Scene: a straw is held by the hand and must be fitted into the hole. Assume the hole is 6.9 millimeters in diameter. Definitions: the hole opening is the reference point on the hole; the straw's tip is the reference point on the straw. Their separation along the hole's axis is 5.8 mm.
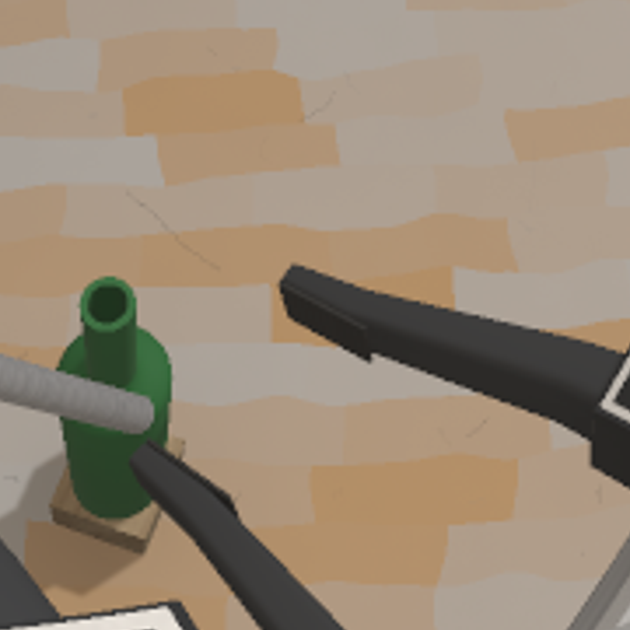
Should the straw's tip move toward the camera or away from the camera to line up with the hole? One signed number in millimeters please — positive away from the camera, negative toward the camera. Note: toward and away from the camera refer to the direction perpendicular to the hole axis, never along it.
+21
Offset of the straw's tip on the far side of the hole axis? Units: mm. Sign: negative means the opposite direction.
-21
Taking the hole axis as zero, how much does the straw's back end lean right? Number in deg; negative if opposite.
-29
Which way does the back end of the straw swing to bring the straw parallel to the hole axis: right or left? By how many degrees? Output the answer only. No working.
Right, 29°
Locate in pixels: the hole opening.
[107, 303]
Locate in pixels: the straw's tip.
[137, 414]
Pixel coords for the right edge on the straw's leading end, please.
[154, 411]
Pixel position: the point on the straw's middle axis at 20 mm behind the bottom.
[70, 396]
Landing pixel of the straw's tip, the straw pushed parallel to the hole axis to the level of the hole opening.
[137, 425]
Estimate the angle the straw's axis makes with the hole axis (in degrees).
30°
